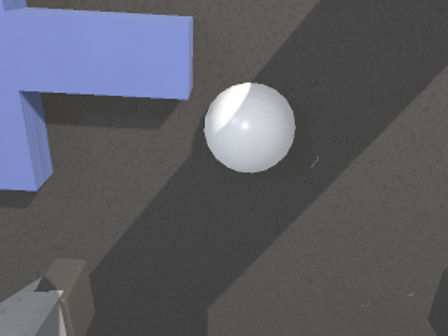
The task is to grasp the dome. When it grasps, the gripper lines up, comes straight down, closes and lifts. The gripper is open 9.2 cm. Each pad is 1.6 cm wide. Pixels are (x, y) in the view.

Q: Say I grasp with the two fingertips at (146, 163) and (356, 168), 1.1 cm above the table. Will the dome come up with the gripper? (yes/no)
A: no
